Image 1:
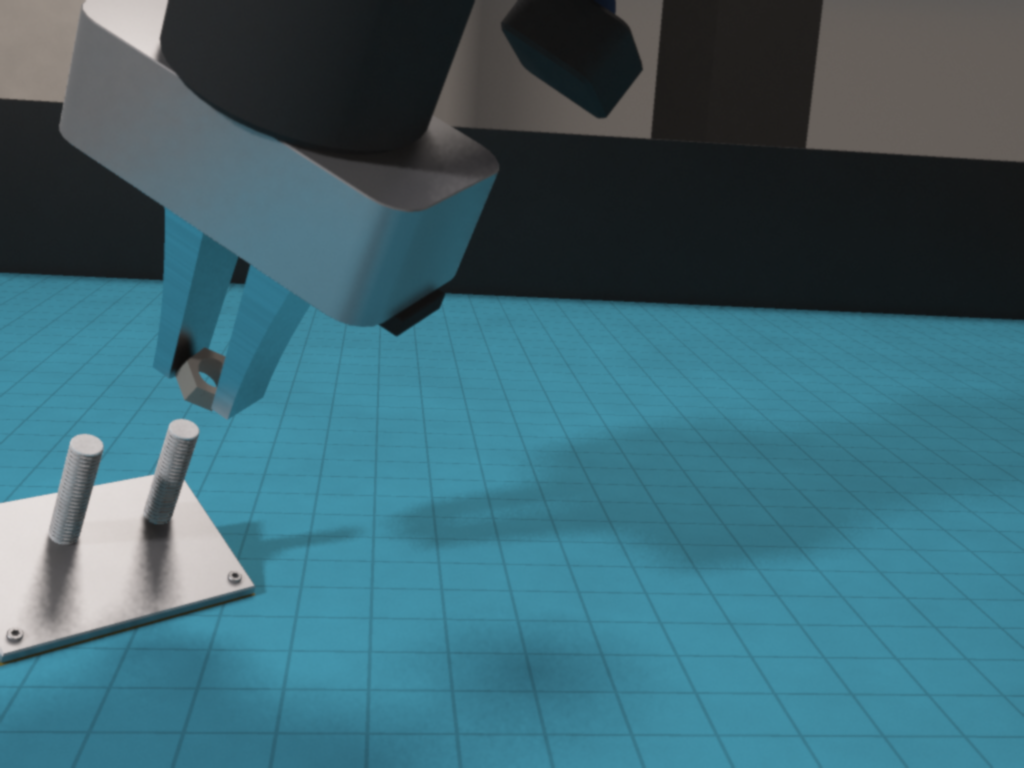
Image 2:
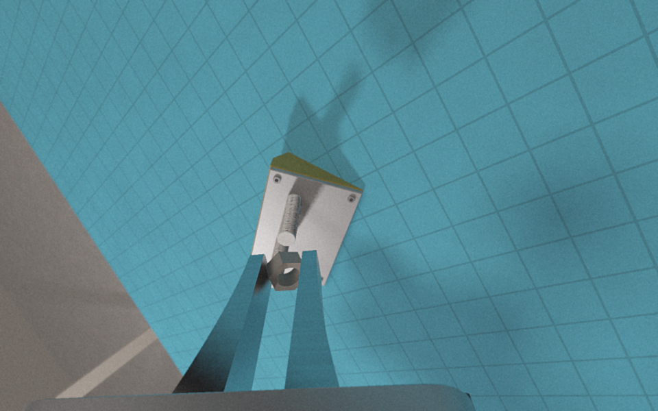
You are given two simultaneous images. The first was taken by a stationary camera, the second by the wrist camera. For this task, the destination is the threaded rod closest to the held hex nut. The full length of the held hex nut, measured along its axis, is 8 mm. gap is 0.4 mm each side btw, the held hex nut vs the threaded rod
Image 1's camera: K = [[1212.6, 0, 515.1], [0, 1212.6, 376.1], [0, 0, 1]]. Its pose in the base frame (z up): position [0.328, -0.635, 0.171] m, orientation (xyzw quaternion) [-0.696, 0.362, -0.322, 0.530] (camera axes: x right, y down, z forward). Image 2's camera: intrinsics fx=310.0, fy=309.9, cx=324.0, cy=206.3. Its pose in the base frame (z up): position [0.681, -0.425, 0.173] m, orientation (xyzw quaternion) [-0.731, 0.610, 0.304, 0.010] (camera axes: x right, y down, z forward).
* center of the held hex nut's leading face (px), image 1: (201, 386)
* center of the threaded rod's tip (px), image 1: (184, 428)
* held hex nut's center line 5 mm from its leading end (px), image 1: (208, 378)
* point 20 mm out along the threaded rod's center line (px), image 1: (199, 381)
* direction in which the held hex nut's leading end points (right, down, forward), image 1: [-0.63, 0.51, 0.59]
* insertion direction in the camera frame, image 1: [-0.38, 0.77, 0.52]
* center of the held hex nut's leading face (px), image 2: (284, 264)
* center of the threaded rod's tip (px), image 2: (286, 239)
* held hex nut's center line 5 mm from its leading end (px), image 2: (287, 272)
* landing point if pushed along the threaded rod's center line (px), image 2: (289, 239)
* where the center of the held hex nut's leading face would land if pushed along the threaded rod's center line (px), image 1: (187, 431)
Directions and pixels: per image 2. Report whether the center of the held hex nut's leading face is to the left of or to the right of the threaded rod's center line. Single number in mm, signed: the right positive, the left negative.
+1.5
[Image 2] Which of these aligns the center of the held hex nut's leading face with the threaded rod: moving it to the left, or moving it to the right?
left
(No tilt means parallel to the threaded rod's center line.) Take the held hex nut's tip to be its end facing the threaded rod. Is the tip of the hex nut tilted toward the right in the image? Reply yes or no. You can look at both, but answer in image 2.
no
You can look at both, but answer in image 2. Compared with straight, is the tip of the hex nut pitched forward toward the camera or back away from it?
The tip is pitched back away from the camera.
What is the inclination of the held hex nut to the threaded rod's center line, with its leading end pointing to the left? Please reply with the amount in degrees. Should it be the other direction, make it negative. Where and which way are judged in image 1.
+17
